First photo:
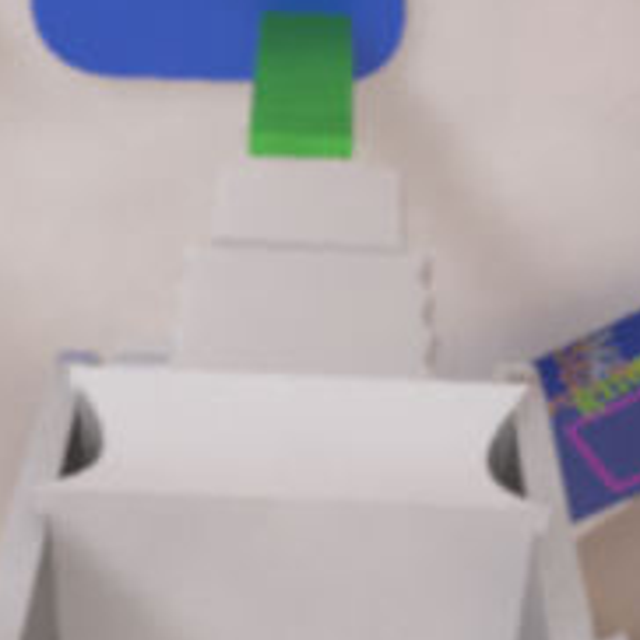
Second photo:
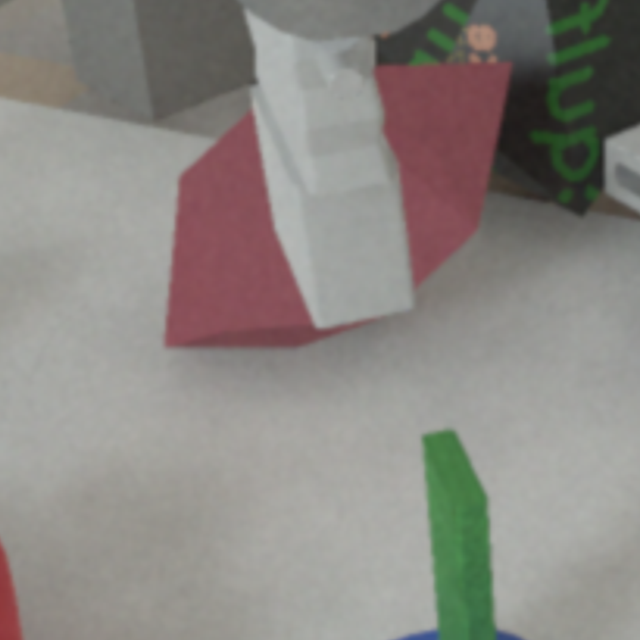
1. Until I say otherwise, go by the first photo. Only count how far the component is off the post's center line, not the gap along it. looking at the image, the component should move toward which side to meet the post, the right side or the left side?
the left side
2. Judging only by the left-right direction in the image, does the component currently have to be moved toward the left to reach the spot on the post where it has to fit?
Yes
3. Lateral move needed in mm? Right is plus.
-1.7 mm
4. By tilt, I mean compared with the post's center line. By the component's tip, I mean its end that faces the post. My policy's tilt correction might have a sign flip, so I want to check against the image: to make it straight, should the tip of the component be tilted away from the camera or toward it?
The tip should be tilted toward the camera.
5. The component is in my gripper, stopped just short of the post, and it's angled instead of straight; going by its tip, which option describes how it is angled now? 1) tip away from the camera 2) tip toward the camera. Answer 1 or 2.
1
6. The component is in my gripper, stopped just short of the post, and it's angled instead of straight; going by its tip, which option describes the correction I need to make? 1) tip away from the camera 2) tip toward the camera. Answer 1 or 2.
2
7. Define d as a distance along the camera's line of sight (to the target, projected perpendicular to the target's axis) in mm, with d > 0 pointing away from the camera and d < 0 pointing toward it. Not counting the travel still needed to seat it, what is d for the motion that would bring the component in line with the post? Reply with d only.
9.7
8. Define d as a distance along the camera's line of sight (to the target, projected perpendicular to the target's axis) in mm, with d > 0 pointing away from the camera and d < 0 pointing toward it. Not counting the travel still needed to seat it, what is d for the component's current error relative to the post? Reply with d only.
-9.7
